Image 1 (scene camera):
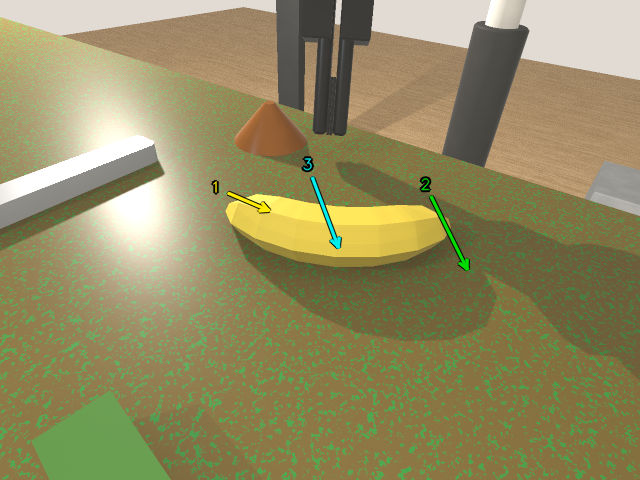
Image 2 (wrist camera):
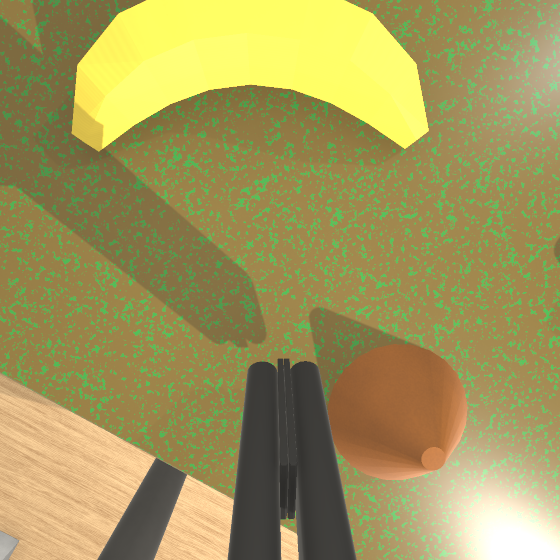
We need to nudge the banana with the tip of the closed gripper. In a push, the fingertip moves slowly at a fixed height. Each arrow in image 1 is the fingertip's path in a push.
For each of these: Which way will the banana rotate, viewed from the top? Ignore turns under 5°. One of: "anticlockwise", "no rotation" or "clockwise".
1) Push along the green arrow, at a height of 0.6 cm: clockwise
